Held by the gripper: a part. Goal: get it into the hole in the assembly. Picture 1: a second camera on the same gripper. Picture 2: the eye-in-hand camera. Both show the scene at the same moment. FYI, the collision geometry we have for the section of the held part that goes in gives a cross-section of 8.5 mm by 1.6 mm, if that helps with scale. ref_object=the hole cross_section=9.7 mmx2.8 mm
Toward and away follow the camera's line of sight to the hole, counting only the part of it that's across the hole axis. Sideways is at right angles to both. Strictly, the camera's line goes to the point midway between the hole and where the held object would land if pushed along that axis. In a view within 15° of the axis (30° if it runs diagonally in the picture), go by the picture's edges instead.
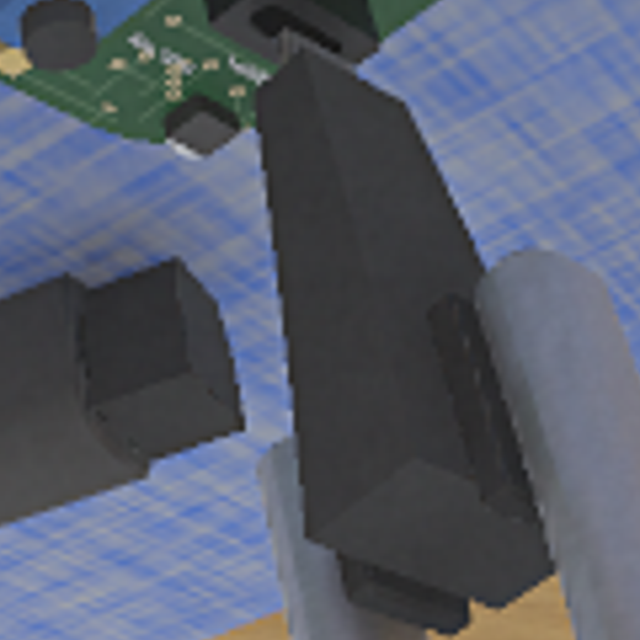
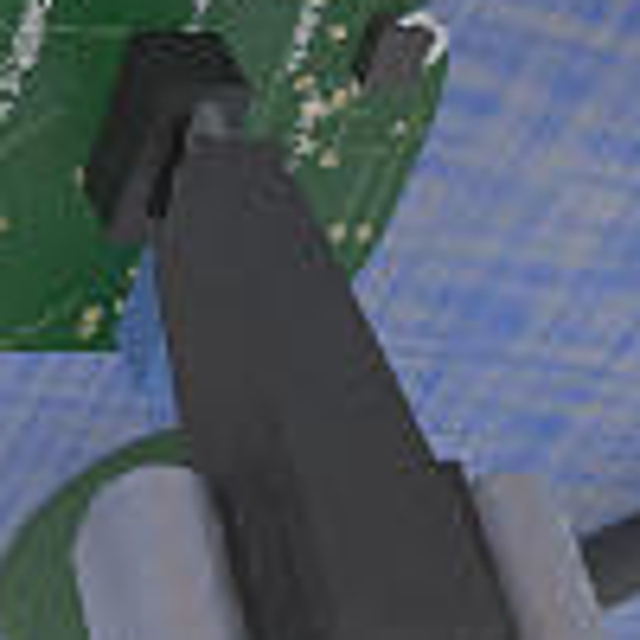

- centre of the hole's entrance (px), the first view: [297, 36]
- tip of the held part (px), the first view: [315, 52]
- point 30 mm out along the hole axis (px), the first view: [377, 358]
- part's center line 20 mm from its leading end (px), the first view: [374, 237]
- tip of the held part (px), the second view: [194, 146]
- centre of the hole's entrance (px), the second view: [180, 167]
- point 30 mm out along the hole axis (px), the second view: [341, 489]
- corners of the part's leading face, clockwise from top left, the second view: [197, 102], [218, 103], [191, 189], [170, 188]
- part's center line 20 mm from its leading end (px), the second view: [265, 368]
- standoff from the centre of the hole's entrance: 0.5 mm
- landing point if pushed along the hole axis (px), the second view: [192, 142]
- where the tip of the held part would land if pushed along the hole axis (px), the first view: [313, 48]
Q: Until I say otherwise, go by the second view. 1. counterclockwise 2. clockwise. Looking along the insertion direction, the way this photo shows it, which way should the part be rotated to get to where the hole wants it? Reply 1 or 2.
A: 2
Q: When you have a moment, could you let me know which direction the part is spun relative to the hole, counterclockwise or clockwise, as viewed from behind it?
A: Counterclockwise
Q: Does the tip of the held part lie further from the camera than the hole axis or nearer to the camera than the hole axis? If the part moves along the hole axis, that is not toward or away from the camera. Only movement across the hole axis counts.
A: nearer
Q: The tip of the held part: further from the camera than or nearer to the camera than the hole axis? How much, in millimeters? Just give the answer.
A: 1.6 mm nearer
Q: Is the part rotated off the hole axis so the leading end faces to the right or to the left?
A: right
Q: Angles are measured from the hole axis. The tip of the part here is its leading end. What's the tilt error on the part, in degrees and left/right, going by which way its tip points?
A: 7° right
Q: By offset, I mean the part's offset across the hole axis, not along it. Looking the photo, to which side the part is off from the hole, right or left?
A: Right
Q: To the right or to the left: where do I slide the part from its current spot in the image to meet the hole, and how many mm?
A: To the left, 1.5 mm
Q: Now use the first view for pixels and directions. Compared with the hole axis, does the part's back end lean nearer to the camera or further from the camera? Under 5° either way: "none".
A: nearer
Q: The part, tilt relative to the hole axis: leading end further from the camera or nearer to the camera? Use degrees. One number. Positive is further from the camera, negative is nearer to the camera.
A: 7
